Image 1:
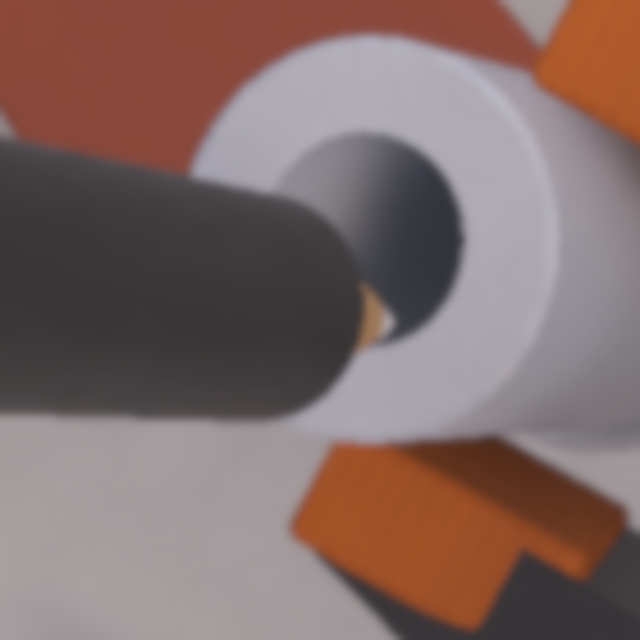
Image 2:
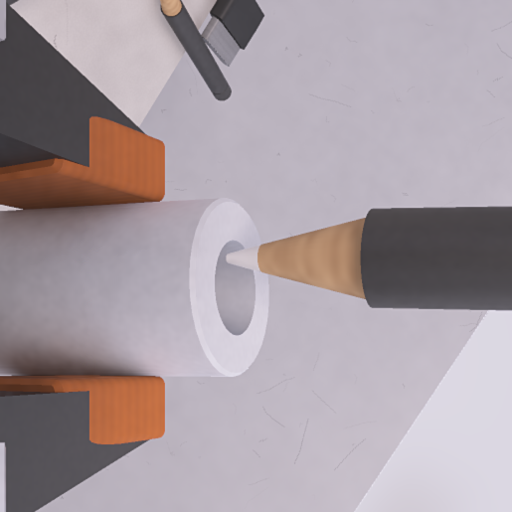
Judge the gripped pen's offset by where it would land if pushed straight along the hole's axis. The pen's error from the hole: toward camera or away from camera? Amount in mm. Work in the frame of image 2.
Toward camera, 2.5 mm.
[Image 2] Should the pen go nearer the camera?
No
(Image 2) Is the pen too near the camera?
Yes
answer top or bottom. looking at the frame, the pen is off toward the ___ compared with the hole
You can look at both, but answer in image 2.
top
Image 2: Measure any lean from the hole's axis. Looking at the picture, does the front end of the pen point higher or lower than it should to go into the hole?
higher
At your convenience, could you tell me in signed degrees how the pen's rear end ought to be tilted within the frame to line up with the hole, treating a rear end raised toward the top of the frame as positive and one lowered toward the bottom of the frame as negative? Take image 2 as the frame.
+2°
